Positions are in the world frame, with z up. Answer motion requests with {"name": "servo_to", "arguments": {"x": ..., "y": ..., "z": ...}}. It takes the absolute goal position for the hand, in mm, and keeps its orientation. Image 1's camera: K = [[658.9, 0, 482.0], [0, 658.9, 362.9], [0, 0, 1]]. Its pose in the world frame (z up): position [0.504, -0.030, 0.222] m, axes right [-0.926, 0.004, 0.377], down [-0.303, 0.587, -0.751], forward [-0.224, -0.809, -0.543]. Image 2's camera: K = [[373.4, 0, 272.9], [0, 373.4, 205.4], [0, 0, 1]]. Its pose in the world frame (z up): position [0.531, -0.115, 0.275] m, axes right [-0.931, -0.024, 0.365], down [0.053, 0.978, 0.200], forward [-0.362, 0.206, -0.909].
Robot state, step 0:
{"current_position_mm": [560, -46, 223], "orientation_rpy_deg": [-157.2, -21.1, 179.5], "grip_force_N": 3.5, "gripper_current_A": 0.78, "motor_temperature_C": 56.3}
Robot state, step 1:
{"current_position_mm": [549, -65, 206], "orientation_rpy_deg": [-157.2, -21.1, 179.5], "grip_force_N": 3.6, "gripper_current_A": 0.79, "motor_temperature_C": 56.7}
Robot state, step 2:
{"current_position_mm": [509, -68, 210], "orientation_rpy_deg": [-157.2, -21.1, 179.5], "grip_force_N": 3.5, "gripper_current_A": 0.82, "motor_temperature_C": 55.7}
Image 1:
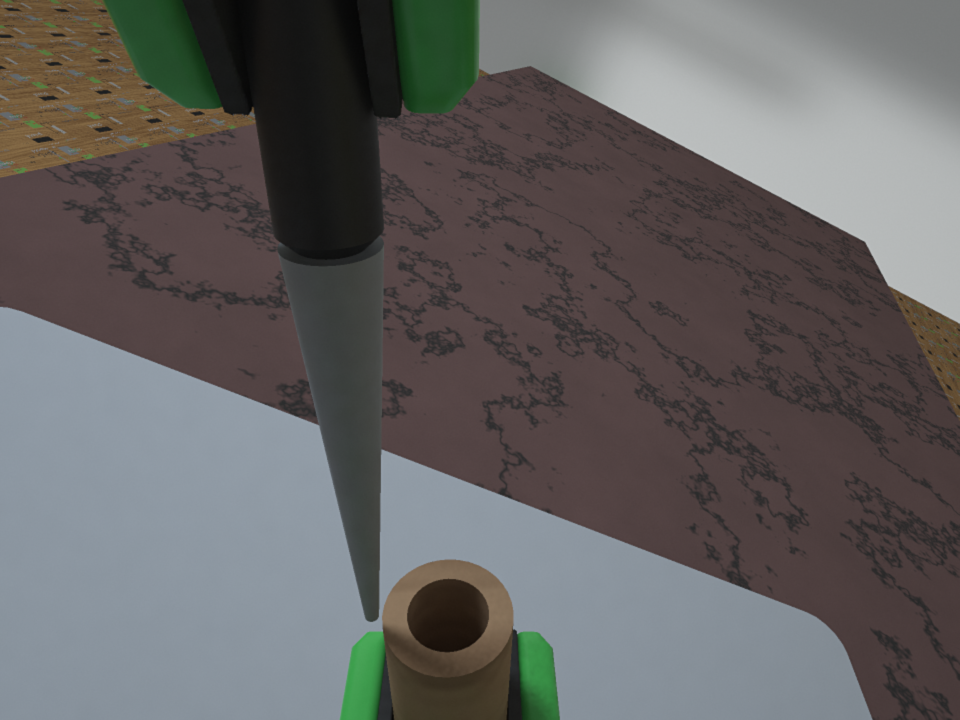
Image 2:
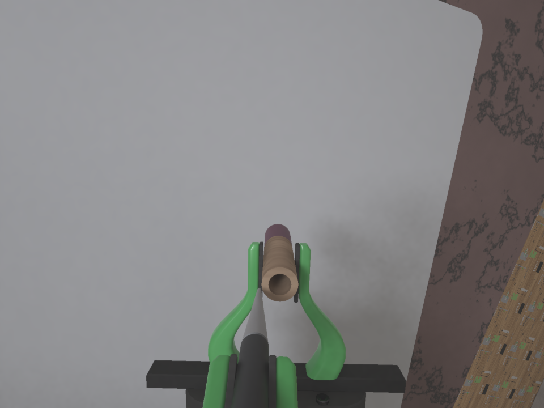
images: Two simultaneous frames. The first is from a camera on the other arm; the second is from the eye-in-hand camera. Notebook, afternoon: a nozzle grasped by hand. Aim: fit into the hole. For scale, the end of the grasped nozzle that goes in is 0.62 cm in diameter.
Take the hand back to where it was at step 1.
{"name": "servo_to", "arguments": {"x": 549, "y": -65, "z": 206}}

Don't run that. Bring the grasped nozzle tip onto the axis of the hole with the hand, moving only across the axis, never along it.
{"name": "servo_to", "arguments": {"x": 503, "y": -69, "z": 212}}
